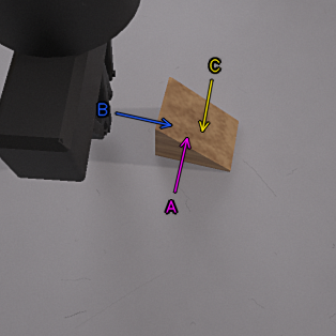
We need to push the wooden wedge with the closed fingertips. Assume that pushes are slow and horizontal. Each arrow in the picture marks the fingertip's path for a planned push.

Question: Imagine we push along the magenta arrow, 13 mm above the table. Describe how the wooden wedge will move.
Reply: It slides along with almost no turn.
